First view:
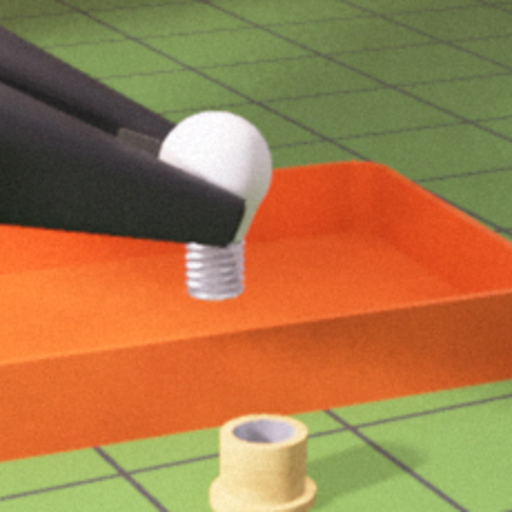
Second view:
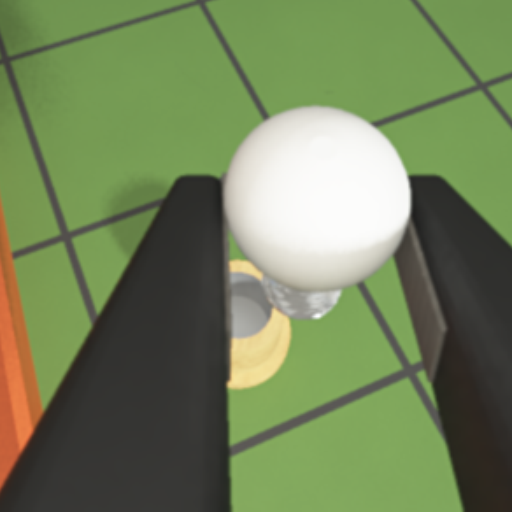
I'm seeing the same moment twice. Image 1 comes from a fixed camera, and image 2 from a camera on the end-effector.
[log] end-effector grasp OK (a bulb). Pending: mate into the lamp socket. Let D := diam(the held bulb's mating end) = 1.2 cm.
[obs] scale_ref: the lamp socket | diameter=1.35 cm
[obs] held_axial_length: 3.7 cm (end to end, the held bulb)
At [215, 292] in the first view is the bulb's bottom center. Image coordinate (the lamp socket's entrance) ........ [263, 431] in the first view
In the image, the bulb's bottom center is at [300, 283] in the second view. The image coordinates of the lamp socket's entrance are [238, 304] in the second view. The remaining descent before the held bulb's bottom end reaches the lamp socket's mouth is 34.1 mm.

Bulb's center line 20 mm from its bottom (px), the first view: [215, 197]
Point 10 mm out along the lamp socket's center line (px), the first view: [264, 387]
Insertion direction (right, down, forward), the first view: [-0.03, 0.97, 0.23]
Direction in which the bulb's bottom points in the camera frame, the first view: [-0.03, 0.98, 0.20]
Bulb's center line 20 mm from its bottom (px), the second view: [311, 220]
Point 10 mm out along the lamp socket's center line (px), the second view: [239, 282]
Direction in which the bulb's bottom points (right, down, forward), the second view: [0.03, 0.60, 0.80]
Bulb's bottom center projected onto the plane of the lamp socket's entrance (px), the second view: [283, 359]
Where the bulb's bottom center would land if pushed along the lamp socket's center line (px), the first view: [214, 448]
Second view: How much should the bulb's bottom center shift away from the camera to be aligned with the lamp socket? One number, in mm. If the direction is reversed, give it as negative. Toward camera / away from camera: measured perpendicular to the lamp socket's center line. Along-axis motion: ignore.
8.9
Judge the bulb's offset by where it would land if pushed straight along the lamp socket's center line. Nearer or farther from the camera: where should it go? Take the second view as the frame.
farther
